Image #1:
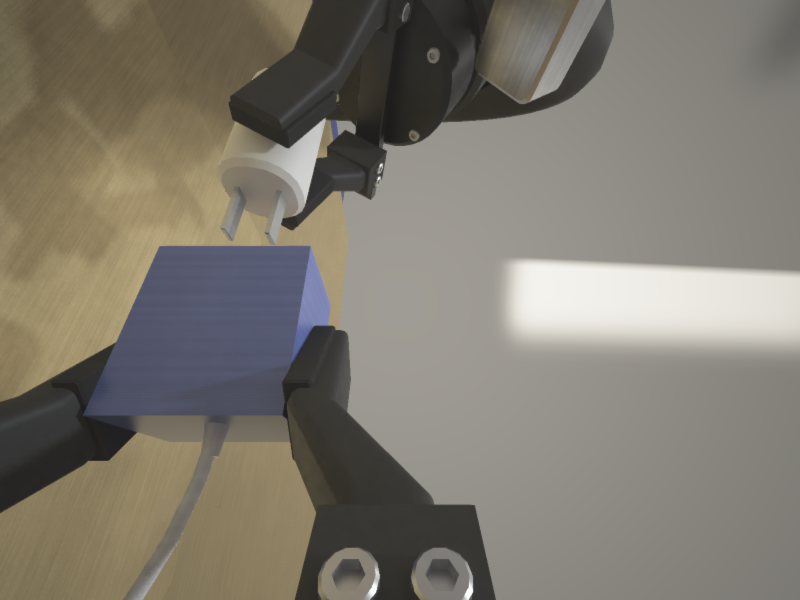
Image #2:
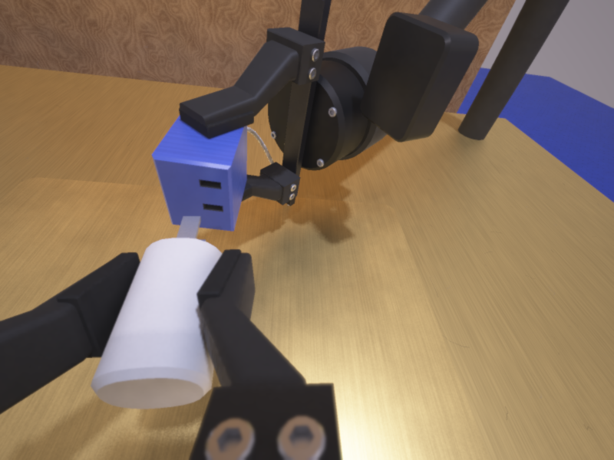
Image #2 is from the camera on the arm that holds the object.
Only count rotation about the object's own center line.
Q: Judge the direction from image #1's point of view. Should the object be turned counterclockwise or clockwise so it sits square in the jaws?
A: clockwise
